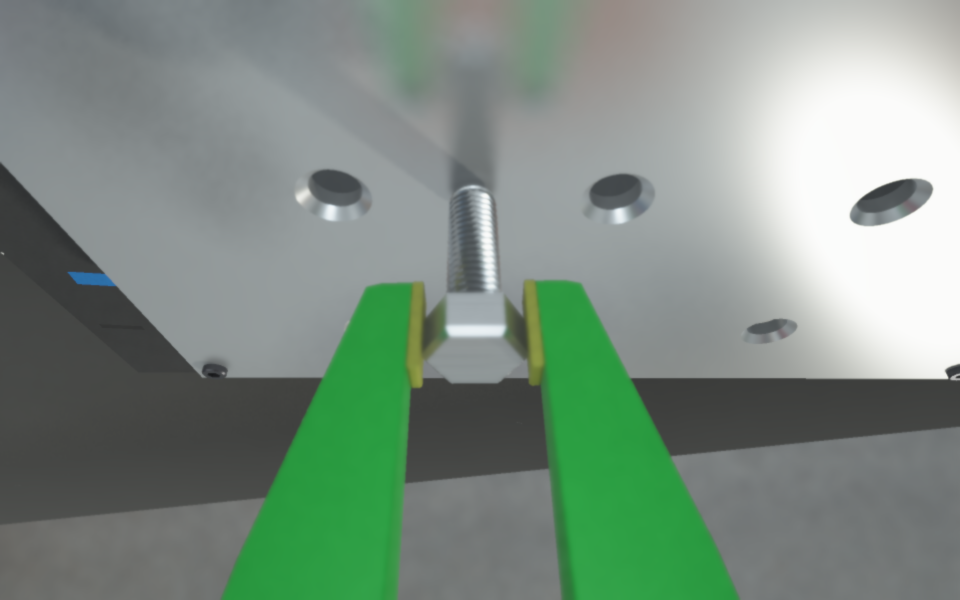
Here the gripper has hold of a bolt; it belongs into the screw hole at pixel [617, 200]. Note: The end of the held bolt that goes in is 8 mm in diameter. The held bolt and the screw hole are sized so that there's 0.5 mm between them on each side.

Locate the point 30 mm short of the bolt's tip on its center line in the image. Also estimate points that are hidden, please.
(475, 352)

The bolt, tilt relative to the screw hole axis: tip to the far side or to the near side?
Far side

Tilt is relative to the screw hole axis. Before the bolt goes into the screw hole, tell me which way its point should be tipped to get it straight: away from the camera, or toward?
Toward

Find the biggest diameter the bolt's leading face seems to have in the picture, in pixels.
46 px

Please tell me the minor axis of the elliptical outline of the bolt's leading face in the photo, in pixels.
36 px

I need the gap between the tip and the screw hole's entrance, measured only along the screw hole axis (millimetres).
1 mm

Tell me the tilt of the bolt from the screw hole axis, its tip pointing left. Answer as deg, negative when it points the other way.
+1.9

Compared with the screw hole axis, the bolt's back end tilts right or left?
Right

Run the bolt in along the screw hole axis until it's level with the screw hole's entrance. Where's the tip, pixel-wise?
(472, 196)

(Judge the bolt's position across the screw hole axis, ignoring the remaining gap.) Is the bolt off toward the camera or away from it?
toward

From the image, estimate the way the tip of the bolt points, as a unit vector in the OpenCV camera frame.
[-0.03, -0.76, 0.65]

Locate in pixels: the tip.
(472, 203)

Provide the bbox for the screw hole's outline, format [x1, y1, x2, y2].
[590, 181, 644, 217]

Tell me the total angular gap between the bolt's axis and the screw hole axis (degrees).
8.0°
